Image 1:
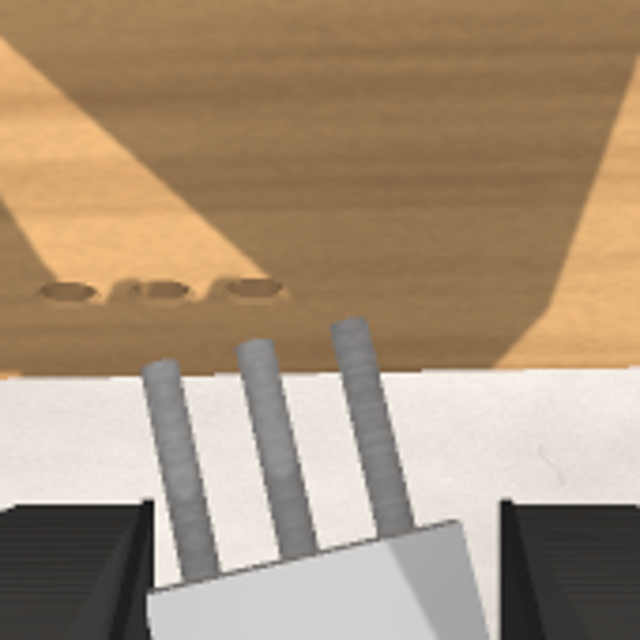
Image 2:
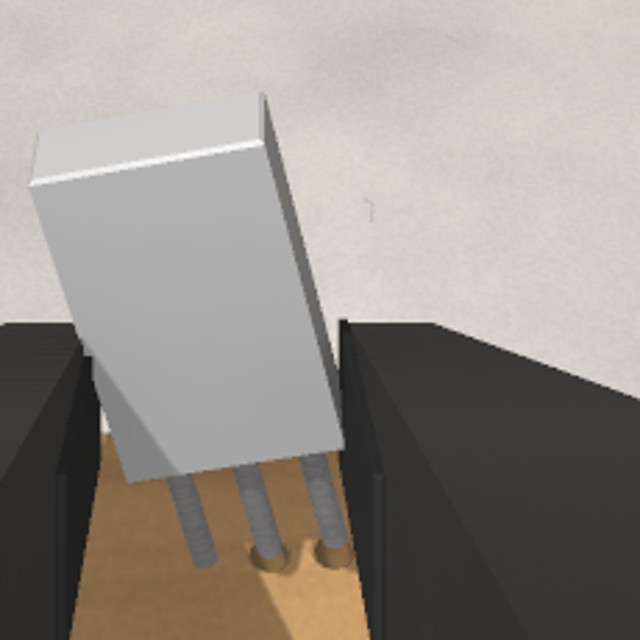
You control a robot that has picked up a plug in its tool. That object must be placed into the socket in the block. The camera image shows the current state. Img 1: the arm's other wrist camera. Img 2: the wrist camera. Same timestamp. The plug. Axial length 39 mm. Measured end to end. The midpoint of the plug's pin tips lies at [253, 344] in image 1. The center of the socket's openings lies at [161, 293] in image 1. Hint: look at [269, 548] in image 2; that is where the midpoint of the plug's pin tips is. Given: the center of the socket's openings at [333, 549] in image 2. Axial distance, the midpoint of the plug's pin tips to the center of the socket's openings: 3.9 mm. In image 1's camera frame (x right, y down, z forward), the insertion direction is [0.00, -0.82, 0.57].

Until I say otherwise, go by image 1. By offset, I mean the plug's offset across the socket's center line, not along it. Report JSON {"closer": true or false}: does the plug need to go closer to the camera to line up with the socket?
{"closer": false}

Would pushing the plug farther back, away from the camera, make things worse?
No

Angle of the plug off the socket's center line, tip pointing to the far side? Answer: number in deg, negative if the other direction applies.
-9

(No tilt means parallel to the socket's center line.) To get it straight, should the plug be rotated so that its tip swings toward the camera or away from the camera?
Away from the camera

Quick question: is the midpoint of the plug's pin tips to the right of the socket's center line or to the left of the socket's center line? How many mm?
5.0 mm right

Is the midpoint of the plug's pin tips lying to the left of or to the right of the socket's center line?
right

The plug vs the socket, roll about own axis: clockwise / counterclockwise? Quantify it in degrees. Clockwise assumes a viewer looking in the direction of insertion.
3° clockwise

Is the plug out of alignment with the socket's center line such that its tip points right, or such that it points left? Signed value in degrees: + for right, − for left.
-13

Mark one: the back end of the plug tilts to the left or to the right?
right
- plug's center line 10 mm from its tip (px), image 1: [295, 534]
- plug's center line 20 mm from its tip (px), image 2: [211, 350]
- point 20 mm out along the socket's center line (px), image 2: [342, 386]
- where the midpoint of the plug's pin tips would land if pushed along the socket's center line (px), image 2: [269, 578]
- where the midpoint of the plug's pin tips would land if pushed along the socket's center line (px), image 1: [255, 274]

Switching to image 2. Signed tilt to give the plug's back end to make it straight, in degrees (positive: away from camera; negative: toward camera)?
-8°

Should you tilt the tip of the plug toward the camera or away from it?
away
